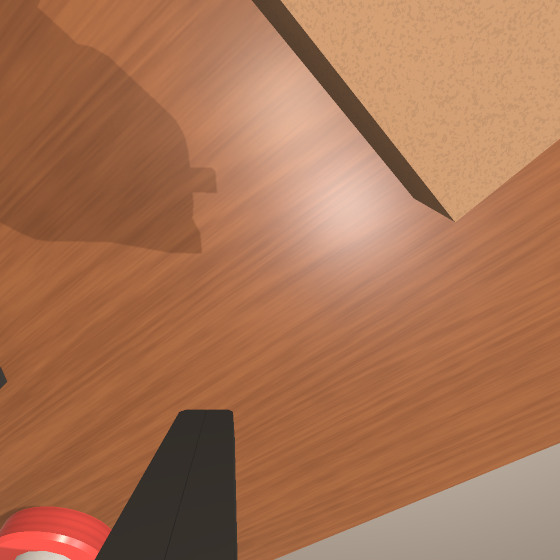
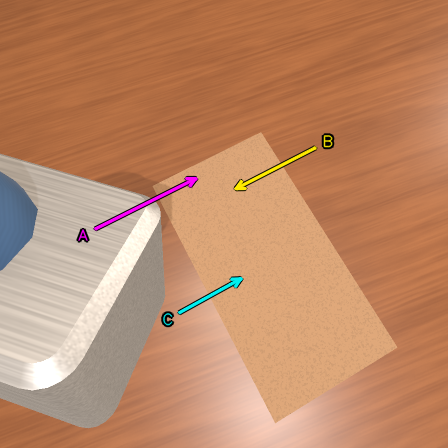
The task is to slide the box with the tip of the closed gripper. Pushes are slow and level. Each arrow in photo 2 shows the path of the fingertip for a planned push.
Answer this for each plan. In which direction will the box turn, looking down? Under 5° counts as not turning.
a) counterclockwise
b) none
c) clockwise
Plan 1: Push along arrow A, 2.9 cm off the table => c
